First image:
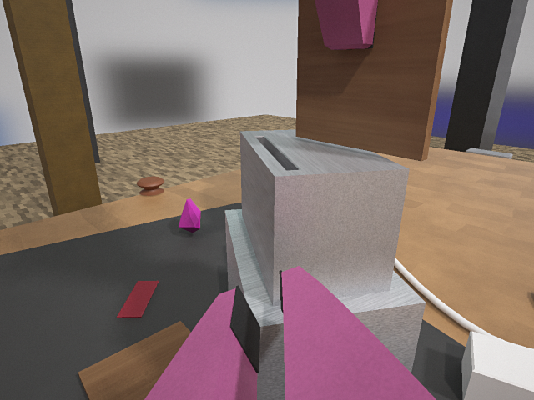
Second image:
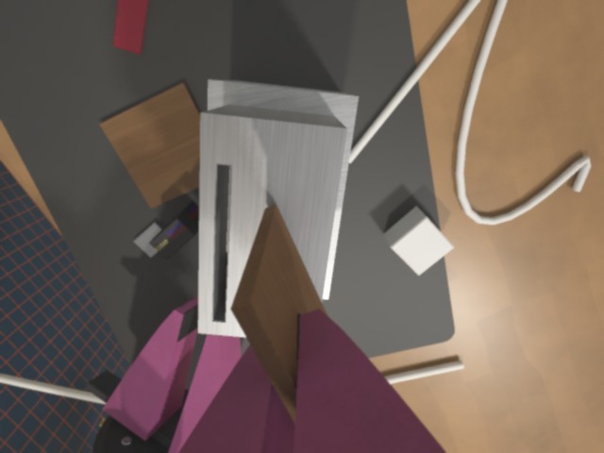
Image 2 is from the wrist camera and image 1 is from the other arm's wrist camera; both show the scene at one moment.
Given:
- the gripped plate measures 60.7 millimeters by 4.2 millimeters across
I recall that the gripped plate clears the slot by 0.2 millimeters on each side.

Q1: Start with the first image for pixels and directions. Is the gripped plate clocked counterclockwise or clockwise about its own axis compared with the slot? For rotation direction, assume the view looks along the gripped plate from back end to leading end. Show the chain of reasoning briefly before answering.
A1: Across its leading end, its midline runs from (298,136) to (424,160)
Matched to the slot, that would run from (325,133) to (391,165)
So it's rolled about 29° counterclockwise
Final answer: counterclockwise
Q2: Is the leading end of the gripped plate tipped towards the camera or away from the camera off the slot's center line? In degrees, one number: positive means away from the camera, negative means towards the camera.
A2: 0
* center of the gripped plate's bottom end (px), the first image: (351,146)
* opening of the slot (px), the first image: (273,149)
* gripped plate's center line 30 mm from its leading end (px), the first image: (358,67)
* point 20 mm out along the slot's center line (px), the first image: (273,99)
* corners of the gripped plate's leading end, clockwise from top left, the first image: (295,136), (301,135), (427,159), (421,161)
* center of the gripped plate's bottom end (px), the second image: (305,279)
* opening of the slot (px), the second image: (221,249)
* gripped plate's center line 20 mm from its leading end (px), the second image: (304,310)
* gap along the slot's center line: 1.8 mm
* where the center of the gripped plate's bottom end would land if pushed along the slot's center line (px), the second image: (305,277)
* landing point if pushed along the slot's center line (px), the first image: (351,150)
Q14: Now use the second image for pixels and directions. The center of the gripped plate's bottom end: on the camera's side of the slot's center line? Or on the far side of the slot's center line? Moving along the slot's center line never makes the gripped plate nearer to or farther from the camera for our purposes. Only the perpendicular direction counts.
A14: far side
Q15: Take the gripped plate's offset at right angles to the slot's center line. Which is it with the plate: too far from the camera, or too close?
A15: Too far from the camera, 4.1 mm.
